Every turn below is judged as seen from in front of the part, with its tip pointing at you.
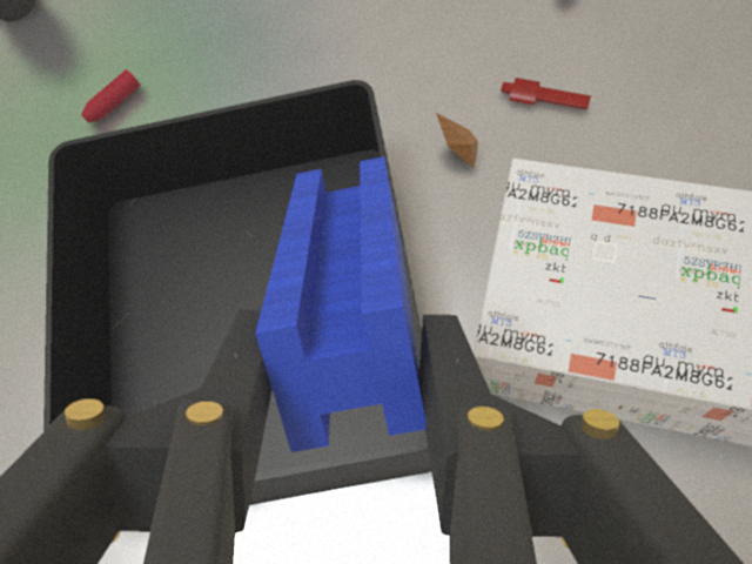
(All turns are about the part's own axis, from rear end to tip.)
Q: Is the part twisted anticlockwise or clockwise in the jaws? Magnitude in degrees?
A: 13° clockwise
